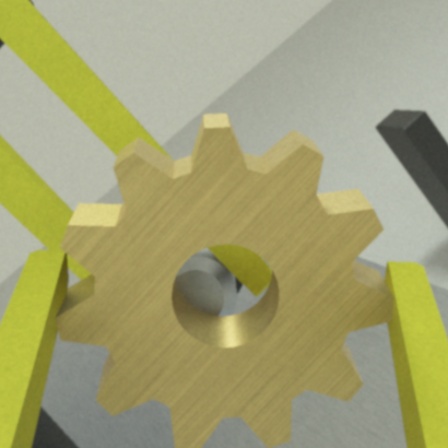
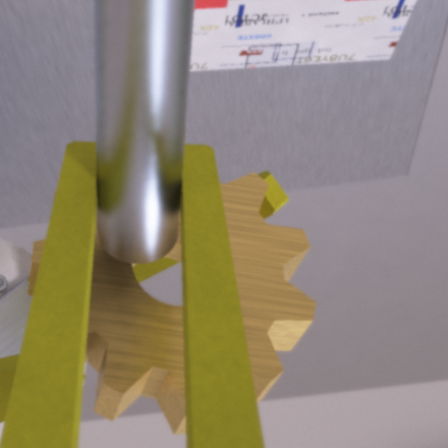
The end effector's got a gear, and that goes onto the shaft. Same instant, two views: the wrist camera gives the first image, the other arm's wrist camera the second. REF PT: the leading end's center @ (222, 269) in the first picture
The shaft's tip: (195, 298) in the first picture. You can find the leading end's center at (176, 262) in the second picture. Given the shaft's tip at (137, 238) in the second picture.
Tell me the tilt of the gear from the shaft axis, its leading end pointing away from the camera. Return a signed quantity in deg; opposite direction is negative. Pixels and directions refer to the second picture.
-10
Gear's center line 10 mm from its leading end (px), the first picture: (225, 290)
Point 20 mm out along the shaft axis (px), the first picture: (191, 313)
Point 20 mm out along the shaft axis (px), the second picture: (135, 313)
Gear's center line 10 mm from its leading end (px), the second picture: (165, 289)
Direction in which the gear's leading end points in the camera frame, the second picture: [0.14, -0.60, -0.79]
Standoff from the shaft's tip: 5.1 mm
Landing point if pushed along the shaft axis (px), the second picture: (178, 242)
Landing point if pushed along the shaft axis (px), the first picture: (223, 266)
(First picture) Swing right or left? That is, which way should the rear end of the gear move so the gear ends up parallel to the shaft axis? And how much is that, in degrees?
Left, 2°
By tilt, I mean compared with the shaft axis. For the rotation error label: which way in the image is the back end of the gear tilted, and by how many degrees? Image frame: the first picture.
Right, 2°
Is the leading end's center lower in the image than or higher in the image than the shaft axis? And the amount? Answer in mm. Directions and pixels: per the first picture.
Higher, 4.7 mm
